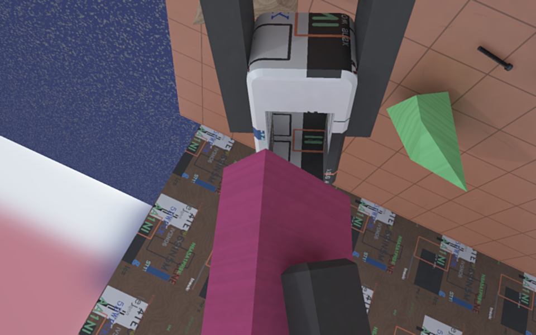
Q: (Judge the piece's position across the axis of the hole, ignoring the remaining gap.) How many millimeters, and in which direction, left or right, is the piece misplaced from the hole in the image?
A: 2 mm, left
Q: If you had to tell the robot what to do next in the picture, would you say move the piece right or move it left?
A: I'd say move it right.
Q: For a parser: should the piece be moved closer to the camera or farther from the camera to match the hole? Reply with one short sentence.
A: It should be moved farther from the camera.
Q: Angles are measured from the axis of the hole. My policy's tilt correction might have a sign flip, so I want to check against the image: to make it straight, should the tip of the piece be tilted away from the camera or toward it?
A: The tip should be tilted away from the camera.
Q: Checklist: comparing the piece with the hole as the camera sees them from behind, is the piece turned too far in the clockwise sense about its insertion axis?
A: No
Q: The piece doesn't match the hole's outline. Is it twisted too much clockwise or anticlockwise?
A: anticlockwise
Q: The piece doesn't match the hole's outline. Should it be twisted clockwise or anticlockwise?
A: clockwise
